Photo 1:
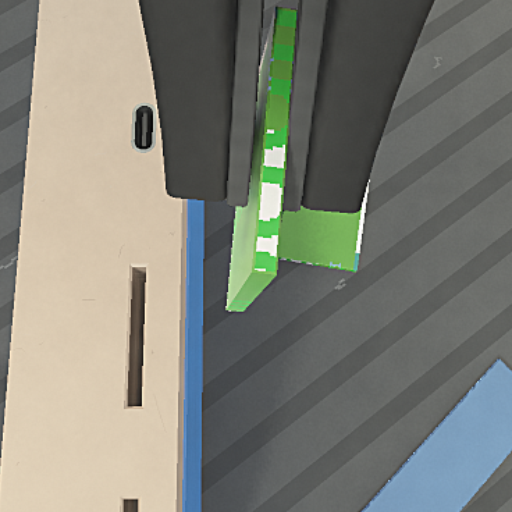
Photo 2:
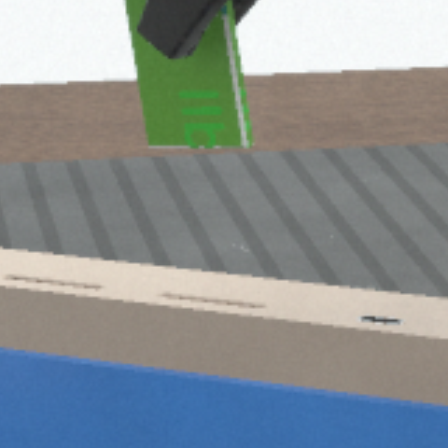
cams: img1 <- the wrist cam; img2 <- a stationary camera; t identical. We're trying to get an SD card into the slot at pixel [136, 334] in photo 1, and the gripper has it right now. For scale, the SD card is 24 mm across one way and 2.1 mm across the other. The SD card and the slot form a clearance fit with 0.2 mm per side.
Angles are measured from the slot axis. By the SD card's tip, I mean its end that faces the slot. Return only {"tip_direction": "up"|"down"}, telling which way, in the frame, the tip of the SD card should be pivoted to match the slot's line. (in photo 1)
{"tip_direction": "down"}
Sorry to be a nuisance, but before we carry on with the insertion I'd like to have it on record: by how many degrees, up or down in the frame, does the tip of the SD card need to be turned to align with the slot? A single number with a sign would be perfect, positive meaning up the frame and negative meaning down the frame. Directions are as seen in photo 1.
-6°
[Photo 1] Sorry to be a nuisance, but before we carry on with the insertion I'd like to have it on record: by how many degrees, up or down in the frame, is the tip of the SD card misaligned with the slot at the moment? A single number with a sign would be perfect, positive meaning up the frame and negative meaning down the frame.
+6°
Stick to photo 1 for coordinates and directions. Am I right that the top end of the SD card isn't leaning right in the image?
No
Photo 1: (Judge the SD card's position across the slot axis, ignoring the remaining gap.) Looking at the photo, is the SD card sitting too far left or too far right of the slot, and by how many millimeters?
Too far right, 18 mm
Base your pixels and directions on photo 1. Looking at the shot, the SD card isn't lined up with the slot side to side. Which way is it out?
Right
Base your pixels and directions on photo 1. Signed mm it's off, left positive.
-18 mm
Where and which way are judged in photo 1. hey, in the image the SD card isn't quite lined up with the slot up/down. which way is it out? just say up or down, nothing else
up
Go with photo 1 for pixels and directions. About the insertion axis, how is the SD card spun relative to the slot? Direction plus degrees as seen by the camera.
CW 5°
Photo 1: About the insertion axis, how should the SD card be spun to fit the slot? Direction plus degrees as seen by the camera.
CCW 5°
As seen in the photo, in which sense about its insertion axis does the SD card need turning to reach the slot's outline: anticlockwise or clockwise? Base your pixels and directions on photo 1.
anticlockwise
